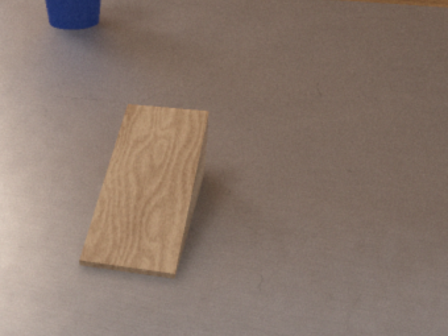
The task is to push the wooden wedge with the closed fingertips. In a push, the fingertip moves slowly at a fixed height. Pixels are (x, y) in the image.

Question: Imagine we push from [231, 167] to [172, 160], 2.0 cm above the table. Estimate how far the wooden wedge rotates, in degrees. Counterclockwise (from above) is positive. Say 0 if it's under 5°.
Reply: 18
